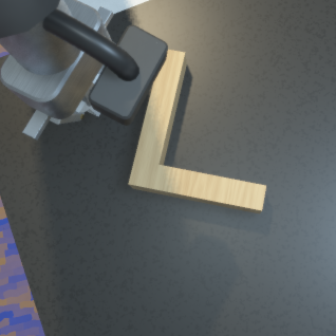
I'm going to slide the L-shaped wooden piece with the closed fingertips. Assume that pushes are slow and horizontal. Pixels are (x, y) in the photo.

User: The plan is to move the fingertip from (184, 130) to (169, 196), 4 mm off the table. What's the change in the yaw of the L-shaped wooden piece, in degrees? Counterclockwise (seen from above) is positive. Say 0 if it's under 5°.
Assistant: 0
